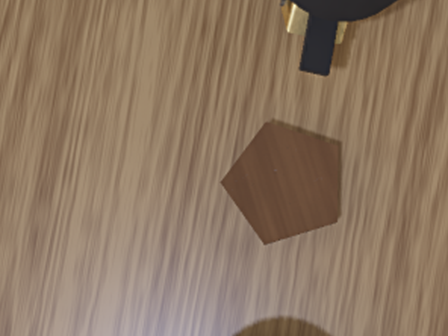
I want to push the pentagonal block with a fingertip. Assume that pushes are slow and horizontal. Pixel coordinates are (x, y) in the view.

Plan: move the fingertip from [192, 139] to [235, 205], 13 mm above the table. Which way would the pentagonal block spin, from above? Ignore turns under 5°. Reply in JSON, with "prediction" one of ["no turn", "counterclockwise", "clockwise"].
{"prediction": "counterclockwise"}

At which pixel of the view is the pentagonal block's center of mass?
[285, 184]
